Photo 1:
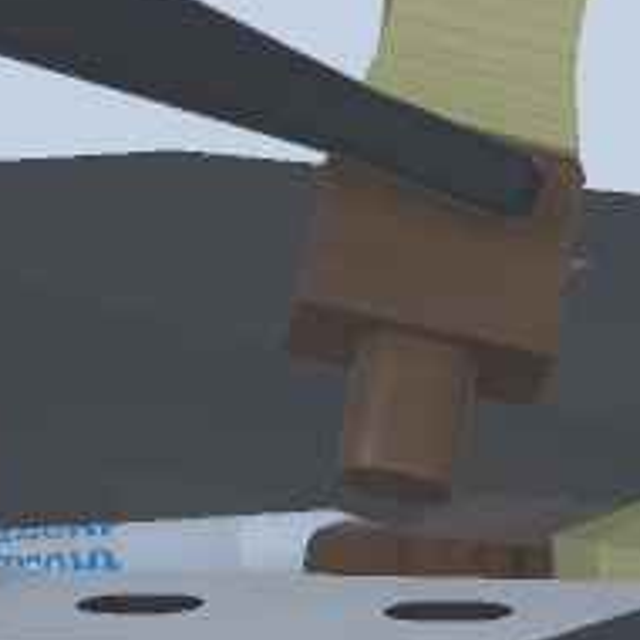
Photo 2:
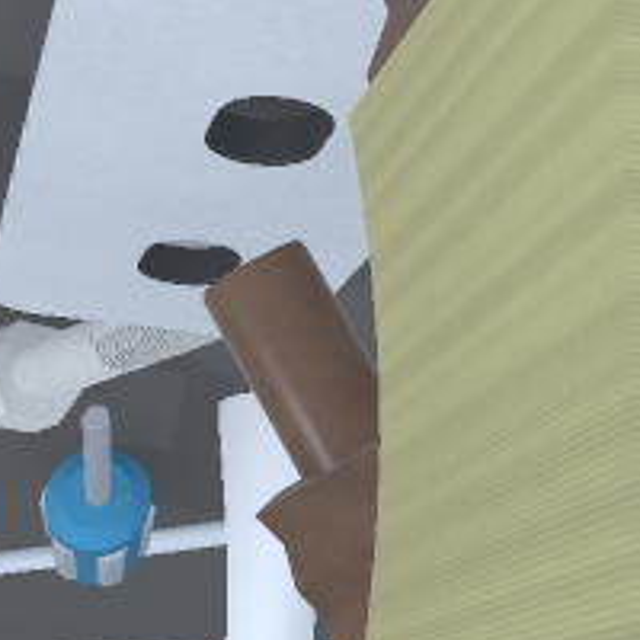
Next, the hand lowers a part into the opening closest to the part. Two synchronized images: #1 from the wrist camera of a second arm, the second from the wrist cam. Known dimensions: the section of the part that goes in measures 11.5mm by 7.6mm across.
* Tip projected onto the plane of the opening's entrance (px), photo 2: (266, 103)
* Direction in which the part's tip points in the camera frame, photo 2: [-0.50, -0.86, 0.08]
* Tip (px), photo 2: (253, 269)
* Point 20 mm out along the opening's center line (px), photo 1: (443, 403)

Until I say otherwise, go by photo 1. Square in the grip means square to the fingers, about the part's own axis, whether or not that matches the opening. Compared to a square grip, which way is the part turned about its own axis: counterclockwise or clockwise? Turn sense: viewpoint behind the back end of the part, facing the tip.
Clockwise
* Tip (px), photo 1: (393, 485)
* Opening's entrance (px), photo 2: (269, 132)
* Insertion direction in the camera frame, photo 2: [0.00, -0.92, 0.39]

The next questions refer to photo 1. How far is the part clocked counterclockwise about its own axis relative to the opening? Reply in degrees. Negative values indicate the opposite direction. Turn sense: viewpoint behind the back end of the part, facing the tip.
20

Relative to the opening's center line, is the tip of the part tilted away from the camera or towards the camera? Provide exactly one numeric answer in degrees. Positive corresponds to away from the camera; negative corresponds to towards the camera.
-33

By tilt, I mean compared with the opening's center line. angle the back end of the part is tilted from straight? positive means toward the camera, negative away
-33°
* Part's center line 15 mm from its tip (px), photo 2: (364, 467)
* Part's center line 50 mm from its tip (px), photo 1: (478, 35)
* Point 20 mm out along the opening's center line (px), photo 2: (248, 401)
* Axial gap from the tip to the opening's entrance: 12 mm
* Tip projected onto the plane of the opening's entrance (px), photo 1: (397, 613)
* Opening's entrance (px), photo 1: (448, 611)

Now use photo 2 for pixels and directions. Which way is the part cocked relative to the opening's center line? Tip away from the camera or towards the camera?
Towards

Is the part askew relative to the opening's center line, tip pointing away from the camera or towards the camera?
Towards
